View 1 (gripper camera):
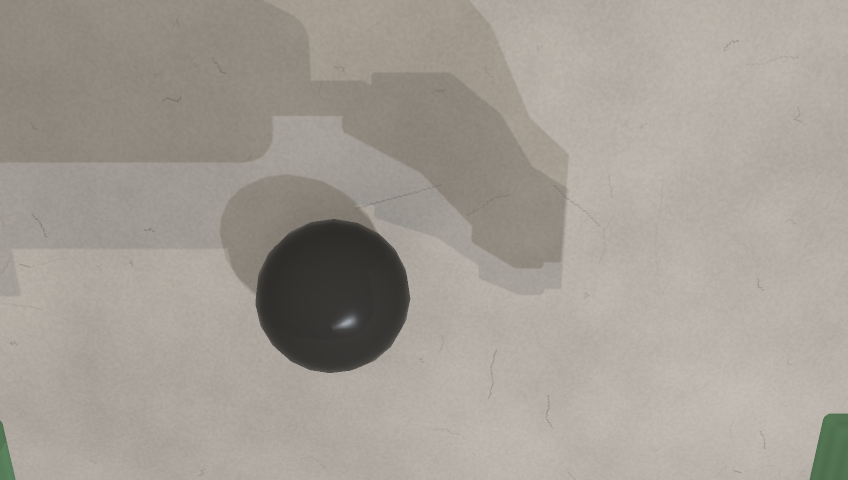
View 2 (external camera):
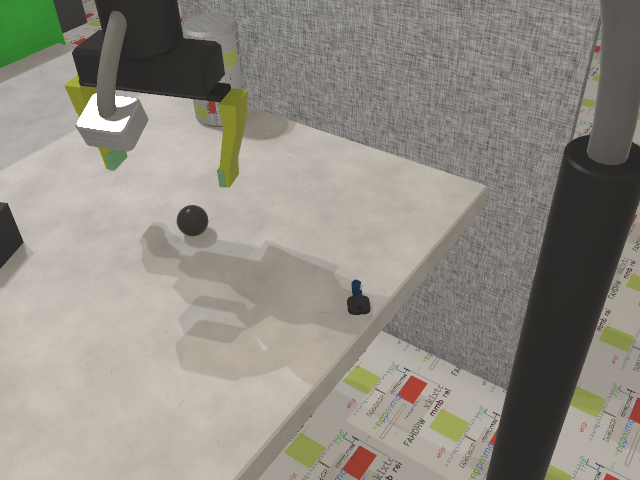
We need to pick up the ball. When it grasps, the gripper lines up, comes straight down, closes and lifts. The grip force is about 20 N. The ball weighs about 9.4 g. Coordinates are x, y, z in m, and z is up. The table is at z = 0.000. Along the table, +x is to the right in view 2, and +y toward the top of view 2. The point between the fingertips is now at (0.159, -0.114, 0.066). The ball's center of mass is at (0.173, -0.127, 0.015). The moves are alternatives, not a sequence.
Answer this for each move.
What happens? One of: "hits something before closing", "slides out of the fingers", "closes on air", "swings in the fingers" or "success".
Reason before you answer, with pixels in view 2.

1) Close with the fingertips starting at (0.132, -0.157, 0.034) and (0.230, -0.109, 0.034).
Open fingertips: (142, 226) and (249, 193)
Their height above the table: 0.034 m
Way in: clear.
Between the pads: nothing. They close 0.003 m short of it.
Answer: closes on air

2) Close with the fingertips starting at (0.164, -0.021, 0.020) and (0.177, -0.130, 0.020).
Open fingertips: (197, 159) and (195, 219)
Their height above the table: 0.020 m
Way in: a finger hits the ball at (189, 211).
Answer: hits something before closing
